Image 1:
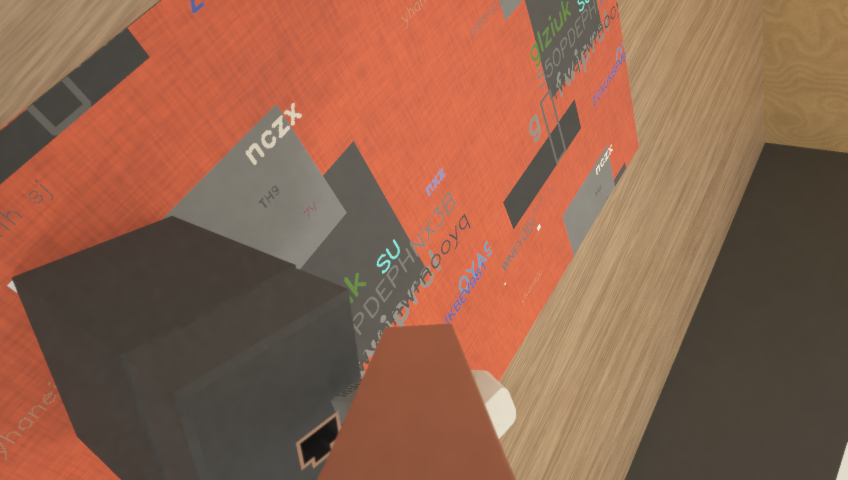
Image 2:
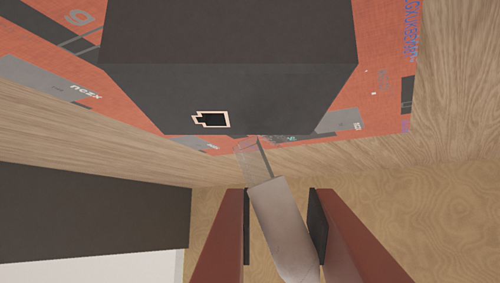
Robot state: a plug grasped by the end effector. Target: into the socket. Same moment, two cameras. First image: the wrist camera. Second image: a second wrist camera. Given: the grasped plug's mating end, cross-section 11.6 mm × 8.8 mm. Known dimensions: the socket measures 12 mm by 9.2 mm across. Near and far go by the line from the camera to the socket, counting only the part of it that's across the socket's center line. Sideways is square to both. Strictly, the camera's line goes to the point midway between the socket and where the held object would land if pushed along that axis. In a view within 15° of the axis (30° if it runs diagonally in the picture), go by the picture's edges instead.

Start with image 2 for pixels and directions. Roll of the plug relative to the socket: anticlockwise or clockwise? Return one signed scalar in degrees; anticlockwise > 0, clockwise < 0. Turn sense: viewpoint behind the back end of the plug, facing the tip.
2
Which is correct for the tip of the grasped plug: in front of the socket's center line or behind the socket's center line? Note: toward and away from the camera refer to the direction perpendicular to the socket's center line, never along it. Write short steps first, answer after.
Image 2: tip at x=247, y=142, socket at x=214, y=119
Image 1: tip at x=352, y=398, socket at x=320, y=439
Let g be the gap along the axis, d the offset away from image 2's camera, and s the offset to the right in image 2
s ≈ 11.1 mm
In image 2 it looks 7.4 mm out along the axis: 0.94 g + 0.35 d - 0.02 s = 7.4
In image 1 it looks -12.2 mm across the axis (down is positive): -0.81 d - 0.58 s = -12.2
Solving: g = 5.5 mm, d = 7.1 mm
Answer: Behind
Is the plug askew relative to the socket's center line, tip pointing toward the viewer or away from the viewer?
Away
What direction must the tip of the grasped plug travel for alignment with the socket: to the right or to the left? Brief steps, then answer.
Tip at x=247, y=142, socket at x=214, y=119
Gap along the axis ≈ 5.5 mm
Pushed straight in, it lands at x=247, y=127
Its miss has a component of 33.3 px to the right
Scale that way ≈ 3.01 px/mm
Offset = 33.3 / 3.01 = 11.1 mm
Answer: Left
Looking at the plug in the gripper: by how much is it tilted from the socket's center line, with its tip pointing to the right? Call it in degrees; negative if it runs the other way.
-21
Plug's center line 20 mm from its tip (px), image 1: x=405, y=404
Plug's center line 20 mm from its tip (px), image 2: x=270, y=198
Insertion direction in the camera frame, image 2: [0.00, -0.96, 0.28]
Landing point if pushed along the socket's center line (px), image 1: x=337, y=390
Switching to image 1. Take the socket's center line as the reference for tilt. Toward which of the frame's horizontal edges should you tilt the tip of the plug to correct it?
Toward the top edge
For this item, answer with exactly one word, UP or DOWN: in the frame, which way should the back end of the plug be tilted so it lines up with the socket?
DOWN
